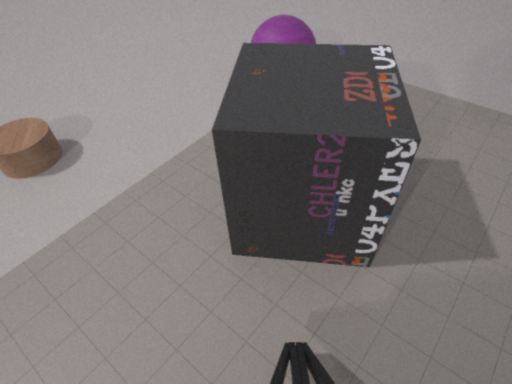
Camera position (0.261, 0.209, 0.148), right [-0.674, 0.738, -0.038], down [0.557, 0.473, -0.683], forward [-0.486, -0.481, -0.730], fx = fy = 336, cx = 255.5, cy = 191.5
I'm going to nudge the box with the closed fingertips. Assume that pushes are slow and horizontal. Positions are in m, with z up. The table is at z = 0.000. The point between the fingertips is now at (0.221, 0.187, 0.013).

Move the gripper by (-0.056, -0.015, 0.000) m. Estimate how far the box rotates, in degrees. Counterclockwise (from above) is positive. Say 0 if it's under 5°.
10
